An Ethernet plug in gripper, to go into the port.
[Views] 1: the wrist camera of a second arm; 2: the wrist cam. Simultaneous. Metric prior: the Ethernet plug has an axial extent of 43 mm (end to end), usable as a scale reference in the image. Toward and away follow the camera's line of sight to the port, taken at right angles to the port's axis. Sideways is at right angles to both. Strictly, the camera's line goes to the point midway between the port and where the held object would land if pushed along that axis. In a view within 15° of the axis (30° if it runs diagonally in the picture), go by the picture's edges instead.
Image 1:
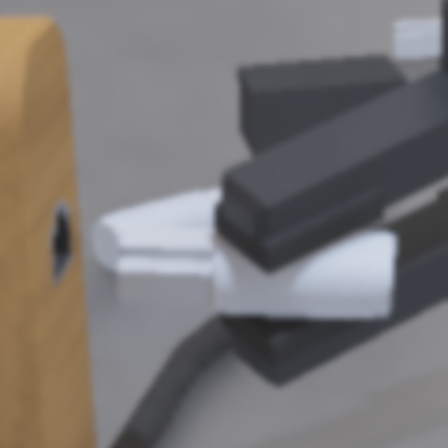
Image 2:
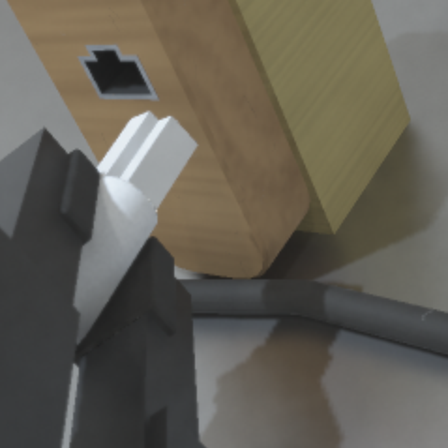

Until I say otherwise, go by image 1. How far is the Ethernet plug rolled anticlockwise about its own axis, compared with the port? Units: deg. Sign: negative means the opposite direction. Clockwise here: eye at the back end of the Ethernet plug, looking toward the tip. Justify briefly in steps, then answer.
Across its tip, its midline runs from (121, 241) to (123, 285)
Matched to the port, that would run from (122, 237) to (122, 289)
So it's rolled about 18° anticlockwise
Final answer: 18

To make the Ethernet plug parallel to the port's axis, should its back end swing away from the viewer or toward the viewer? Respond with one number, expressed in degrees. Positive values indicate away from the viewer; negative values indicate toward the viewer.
-5

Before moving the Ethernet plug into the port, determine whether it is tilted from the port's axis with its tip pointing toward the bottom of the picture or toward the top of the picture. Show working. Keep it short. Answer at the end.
Tip at (122, 263)
30 mm back along its center line: (310, 271)
If it were straight, that would be at (309, 264)
The difference has a component of 7.3 px toward the bottom of the picture
At about 6.43 px/mm, that's 7.3 / 6.43 = 1.1 mm
Its back end leans asin(1.1 / 30) = 2° that way, so its tip points toward the top of the picture
Final answer: Up

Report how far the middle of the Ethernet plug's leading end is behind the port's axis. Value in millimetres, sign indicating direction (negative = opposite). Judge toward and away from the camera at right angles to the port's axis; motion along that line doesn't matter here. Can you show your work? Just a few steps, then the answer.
Image 1: tip at (122, 263), port at (62, 246)
Image 2: tip at (163, 137), port at (117, 77)
Let g be the gap along the axis, d the offset away from image 1's camera, and s the offset downward in image 1
s ≈ 2.7 mm
In image 1 it looks 9.6 mm out along the axis: 0.97 g + 0.23 d = 9.6
In image 2 it looks 11.9 mm across the axis (right is positive): 0.78 d + 0.63 s = 11.9
Solving: g = 6.8 mm, d = 13.1 mm
Final answer: 13.1
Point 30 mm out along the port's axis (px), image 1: (255, 246)
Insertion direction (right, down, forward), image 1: [-0.98, -0.04, 0.20]
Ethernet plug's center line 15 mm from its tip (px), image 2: (119, 203)
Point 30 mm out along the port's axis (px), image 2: (10, 194)
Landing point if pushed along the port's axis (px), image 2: (185, 111)
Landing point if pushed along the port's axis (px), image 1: (80, 263)
